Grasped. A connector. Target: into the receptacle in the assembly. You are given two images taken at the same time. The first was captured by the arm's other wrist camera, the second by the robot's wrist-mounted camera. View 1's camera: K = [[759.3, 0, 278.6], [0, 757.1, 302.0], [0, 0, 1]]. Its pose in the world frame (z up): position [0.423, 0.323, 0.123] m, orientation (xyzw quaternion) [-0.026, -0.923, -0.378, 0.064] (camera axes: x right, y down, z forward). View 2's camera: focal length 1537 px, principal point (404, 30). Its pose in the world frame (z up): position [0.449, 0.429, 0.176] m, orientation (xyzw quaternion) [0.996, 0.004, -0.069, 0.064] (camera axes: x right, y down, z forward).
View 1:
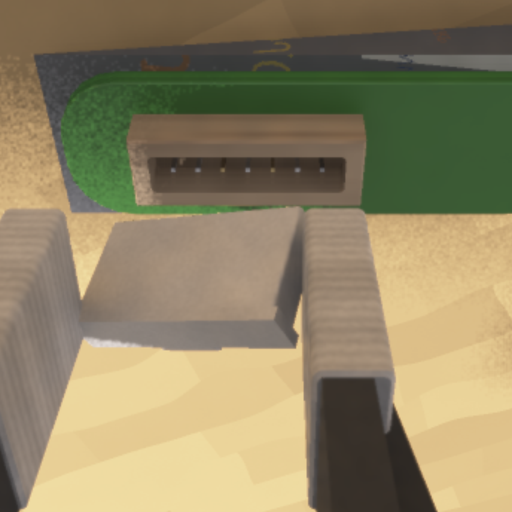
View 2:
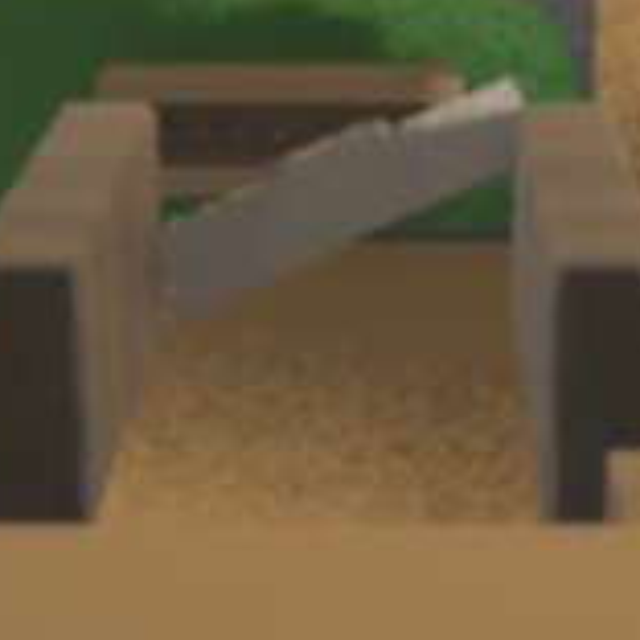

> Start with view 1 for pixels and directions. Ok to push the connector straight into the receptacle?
Not yet. Tilt the connector's back end 12° right and 16° closer to the camera, pivoting on its leading end. Turn it 22° clockwise, as seen from its back end. Shift the connector 5.0 mm right and 2.1 mm farther from the camera. Then push it straight in.

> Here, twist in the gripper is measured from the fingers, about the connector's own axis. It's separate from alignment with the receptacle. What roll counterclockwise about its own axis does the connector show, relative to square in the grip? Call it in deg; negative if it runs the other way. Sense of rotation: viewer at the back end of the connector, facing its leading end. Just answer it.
24
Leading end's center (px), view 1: (211, 227)
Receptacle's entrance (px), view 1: (247, 175)
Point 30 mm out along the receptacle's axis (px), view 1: (241, 300)
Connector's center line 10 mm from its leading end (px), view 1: (192, 282)
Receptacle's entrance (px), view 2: (279, 136)
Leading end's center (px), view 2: (314, 197)
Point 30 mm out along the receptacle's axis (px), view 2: (251, 203)
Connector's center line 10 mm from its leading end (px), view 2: (333, 194)
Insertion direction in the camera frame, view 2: [0.00, -0.13, 0.99]
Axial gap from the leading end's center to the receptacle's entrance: 17.1 mm
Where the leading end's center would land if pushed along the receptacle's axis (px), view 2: (323, 160)
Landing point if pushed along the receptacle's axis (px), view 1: (218, 162)

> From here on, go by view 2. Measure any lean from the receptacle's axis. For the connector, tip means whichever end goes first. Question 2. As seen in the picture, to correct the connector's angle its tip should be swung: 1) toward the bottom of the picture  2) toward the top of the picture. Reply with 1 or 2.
2

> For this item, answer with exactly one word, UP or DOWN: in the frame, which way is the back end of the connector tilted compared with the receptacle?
UP
